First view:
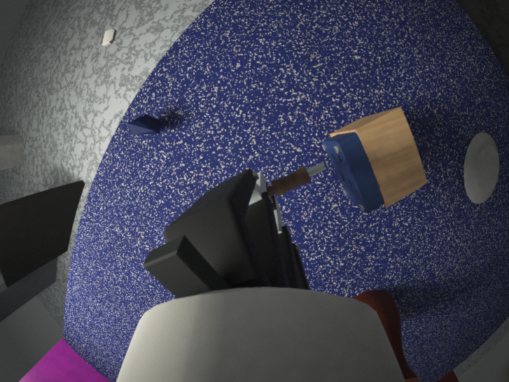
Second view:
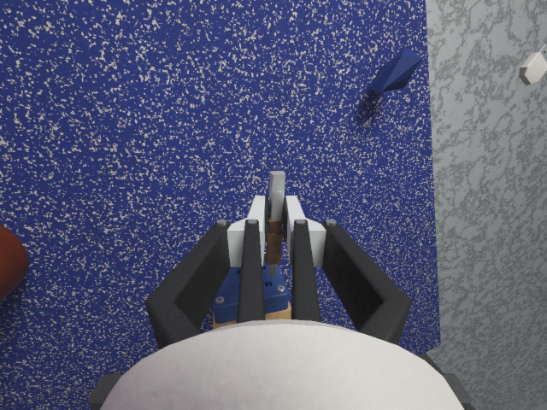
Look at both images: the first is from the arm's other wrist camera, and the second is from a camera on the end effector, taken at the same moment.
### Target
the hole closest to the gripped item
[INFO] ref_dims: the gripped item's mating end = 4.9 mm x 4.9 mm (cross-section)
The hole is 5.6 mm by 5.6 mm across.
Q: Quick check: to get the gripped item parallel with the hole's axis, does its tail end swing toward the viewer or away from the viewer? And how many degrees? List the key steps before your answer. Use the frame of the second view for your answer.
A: If it were straight, the gripped item would be seen about 51° from end-on
It's seen about 46° from end-on
Its tail end leans 51 - 46 = 5° toward the viewer, so its tip points away from the viewer
So: 5° away

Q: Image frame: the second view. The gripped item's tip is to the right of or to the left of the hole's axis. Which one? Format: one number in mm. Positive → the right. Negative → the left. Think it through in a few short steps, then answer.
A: Tip at (272, 274), hole at (268, 284)
Gap along the axis ≈ 14.1 mm
Pushed straight in, it lands at (272, 288)
Its miss has a component of 4.1 px to the right
Scale that way ≈ 1.24 px/mm
Offset = 4.1 / 1.24 = 3.3 mm
So: 3.3

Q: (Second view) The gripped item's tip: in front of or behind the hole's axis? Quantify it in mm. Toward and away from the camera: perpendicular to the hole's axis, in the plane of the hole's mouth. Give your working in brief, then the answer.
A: The second view: tip at (272, 274), hole at (268, 284)
The first view: tip at (324, 165), hole at (339, 158)
Let g be the gap along the axis, d the offset away from the second view's camera, and s the offset to the right in the second view
s ≈ 3.3 mm
In the second view it looks 6.7 mm out along the axis: 0.75 g + 0.66 d - 0.01 s = 6.7
In the first view it looks 12.5 mm out along the axis: 0.98 g + 0.19 d - 0.08 s = 12.5
Solving: g = 14.2 mm, d = -5.9 mm
So: 5.9 mm in front

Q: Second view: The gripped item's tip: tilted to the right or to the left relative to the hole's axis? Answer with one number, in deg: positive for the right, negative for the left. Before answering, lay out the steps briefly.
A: Tip at (272, 274)
50 mm back along its center line: (275, 218)
If it were straight, that would be at (270, 215)
The difference has a component of 4.5 px to the right
At about 1.47 px/mm, that's 4.5 / 1.47 = 3.1 mm
Its tail end leans asin(3.1 / 50) = 4° that way, so its tip points to the left
So: -4

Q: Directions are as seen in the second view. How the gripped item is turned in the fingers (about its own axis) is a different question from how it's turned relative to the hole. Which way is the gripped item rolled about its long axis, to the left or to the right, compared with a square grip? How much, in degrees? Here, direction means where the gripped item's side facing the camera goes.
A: Unclear from this view: probably between 9° left and 46° right. A closer look or another angle would help.
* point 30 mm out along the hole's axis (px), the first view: (304, 176)
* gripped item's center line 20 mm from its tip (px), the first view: (299, 177)
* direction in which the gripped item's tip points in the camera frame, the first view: [0.90, -0.43, -0.13]
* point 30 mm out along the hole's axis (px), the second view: (267, 253)
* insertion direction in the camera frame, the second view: [0.02, 0.93, 0.38]
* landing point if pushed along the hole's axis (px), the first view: (340, 156)
